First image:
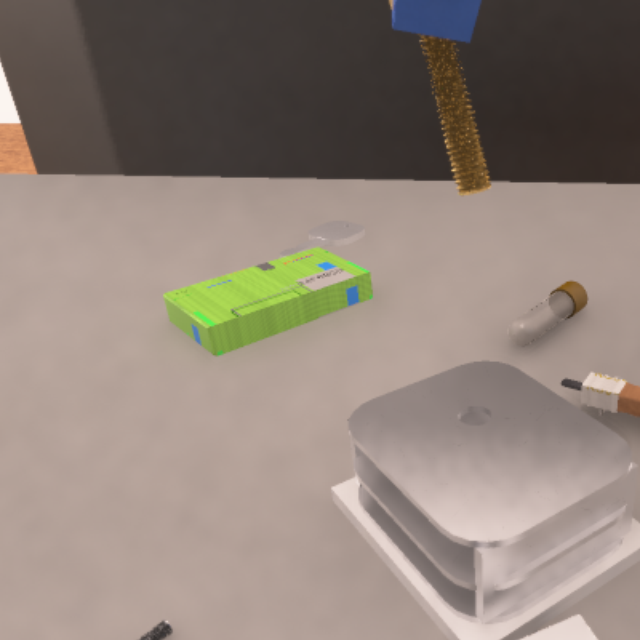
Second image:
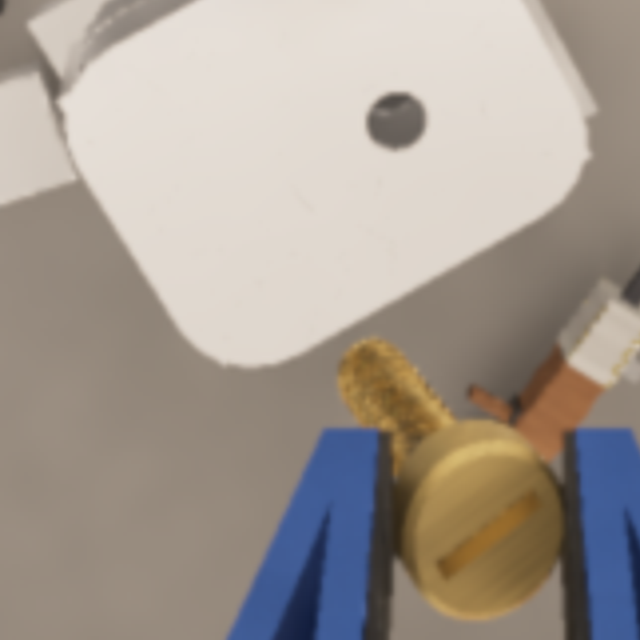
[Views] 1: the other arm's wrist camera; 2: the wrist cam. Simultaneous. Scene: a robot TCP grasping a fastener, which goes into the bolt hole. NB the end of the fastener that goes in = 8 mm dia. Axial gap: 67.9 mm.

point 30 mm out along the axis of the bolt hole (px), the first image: [472, 321]
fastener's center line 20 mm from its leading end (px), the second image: [420, 440]
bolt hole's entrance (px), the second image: [396, 121]
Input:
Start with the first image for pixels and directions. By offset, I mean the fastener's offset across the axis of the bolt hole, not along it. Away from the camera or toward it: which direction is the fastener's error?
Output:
Toward the camera.
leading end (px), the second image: [370, 373]
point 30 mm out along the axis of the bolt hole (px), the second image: [420, 210]
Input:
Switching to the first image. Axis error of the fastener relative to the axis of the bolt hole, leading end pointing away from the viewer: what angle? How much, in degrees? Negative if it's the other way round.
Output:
-8
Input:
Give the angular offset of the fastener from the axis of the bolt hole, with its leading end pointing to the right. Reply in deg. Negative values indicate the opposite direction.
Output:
13
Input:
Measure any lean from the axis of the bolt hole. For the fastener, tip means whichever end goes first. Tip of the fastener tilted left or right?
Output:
Right
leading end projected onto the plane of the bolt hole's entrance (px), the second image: [329, 126]
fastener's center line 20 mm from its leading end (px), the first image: [452, 98]
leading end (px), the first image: [475, 190]
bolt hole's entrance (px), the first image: [475, 415]
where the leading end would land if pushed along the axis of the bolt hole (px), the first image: [481, 436]
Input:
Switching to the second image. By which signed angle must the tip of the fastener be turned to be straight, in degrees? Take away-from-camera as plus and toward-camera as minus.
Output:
-10°
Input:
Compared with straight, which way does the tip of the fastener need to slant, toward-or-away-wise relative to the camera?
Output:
Toward the camera
